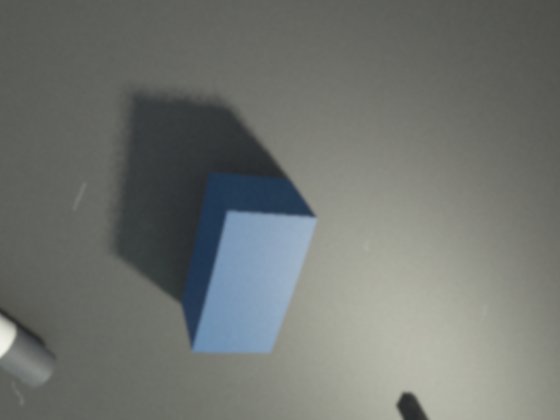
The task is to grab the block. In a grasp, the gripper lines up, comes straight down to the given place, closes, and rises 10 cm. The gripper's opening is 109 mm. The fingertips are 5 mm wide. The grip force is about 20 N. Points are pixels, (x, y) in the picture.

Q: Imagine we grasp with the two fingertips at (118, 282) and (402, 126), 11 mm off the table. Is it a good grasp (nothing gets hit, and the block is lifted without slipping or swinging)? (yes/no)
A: no
